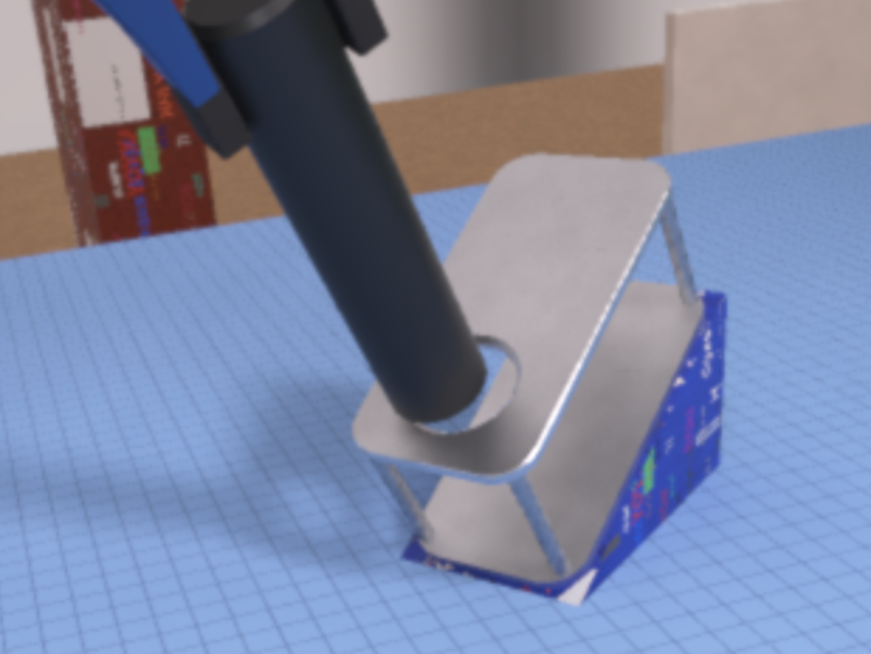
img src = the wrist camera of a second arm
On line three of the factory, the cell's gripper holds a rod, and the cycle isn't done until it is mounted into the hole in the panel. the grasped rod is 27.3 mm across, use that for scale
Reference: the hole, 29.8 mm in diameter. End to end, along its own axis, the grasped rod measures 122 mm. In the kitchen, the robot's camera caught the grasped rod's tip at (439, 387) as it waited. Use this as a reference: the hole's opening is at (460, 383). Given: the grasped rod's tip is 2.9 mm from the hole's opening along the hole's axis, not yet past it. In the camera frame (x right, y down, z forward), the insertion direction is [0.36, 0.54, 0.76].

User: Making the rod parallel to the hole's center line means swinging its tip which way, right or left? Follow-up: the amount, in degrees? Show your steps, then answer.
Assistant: Tip at (439, 387)
50 mm back along its center line: (372, 252)
If it were straight, that would be at (369, 254)
The difference has a component of 3.2 px right
At about 4.29 px/mm, that's 3.2 / 4.29 = 0.7 mm
Its rear end leans asin(0.7 / 50) = 1° that way, so its tip points left
Answer: 1 deg right

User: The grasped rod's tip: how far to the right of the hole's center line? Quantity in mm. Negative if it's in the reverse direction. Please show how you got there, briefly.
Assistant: Tip at (439, 387), hole at (460, 383)
Gap along the axis ≈ 2.9 mm
Pushed straight in, it lands at (443, 393)
Its miss has a component of 20.3 px left
Scale that way ≈ 3.79 px/mm
Offset = 20.3 / 3.79 = 5.4 mm
Answer: -5.4

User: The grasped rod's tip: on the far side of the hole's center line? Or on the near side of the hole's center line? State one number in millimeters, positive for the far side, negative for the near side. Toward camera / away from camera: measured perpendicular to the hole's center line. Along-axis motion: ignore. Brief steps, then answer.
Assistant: Tip at (439, 387), hole at (460, 383)
Gap along the axis ≈ 2.9 mm
Pushed straight in, it lands at (443, 393)
Its miss has a component of 1.6 px to the near side
Scale that way ≈ 2.71 px/mm
Offset = 1.6 / 2.71 = 0.6 mm
Answer: -0.6
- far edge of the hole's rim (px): (442, 348)
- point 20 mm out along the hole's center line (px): (435, 333)
